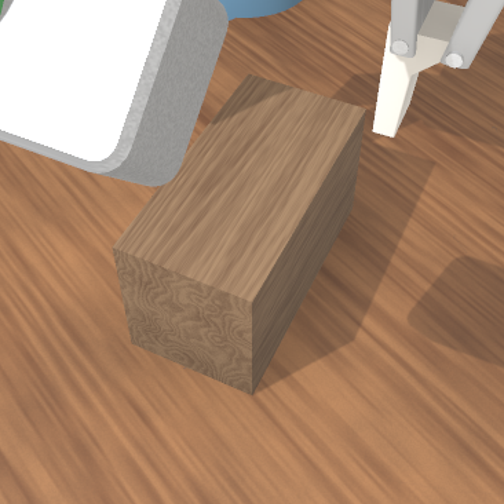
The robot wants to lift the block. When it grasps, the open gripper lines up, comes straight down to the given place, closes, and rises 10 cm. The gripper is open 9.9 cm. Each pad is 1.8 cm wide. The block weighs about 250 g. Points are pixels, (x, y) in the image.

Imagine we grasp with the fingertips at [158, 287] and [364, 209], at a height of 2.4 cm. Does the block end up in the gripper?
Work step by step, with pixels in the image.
Way in: a finger hits the block at [157, 242].
Answer: No
